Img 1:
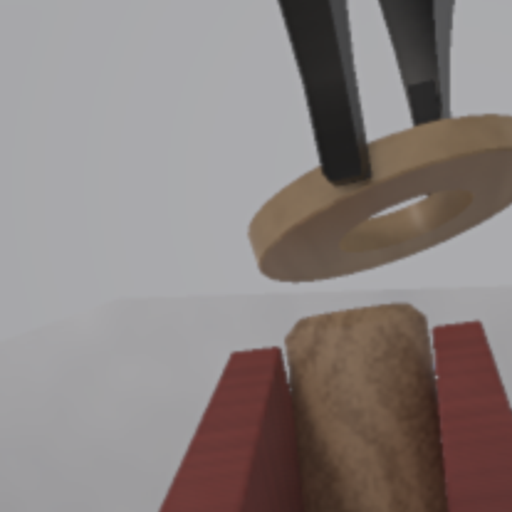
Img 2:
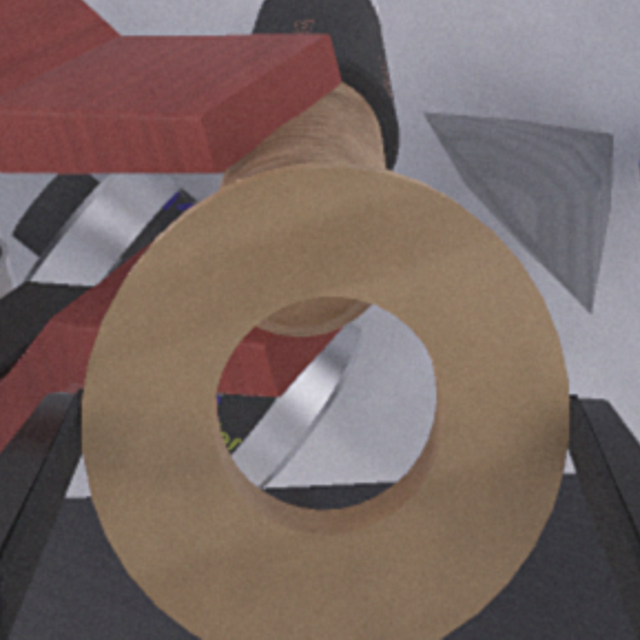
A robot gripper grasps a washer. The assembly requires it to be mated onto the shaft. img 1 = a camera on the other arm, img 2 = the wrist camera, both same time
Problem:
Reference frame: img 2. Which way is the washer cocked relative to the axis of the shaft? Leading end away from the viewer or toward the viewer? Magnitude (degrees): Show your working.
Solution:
Leading end at (327,396)
10 mm back along its center line: (333,438)
If it were straight, that would be at (325,470)
The difference has a component of 29.8 px toward the viewer
At about 12.4 px/mm, that's 29.8 / 12.4 = 2.4 mm
Its rear end leans asin(2.4 / 10) = 14° that way, so its leading end points away from the viewer
=> 14° away

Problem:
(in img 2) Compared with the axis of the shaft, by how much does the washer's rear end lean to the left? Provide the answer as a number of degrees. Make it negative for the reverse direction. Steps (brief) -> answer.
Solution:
Leading end at (327,396)
10 mm back along its center line: (333,438)
If it were straight, that would be at (325,470)
The difference has a component of 6.2 px to the right
At about 13.56 px/mm, that's 6.2 / 13.56 = 0.5 mm
Its rear end leans asin(0.5 / 10) = 3° that way, so its leading end points to the left
=> -3

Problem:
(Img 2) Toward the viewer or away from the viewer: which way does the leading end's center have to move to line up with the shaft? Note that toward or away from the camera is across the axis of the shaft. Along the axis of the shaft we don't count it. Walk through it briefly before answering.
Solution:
Img 2: leading end at (327,396), shaft at (299,257)
Img 1: leading end at (407,222), shaft at (354,311)
Let g be the gap along the axis, d the offset away from img 2's camera, and s the offset to the right in img 2
s ≈ 3.0 mm
In img 2 it looks 11.0 mm out along the axis: 0.41 g + 0.91 d - 0.03 s = 11.0
In img 1 it looks 10.1 mm out along the axis: 1.0 g + 0.02 d - 0.04 s = 10.1
Solving: g = 10.1 mm, d = 7.7 mm
=> Toward

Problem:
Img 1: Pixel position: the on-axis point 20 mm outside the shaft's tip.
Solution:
(333,156)

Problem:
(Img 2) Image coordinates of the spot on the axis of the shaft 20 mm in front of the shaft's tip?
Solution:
(289,373)

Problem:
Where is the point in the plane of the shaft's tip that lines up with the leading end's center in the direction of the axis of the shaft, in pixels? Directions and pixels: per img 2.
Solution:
(328,336)

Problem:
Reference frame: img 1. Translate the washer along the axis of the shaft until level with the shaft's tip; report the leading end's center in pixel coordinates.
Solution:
(419,301)
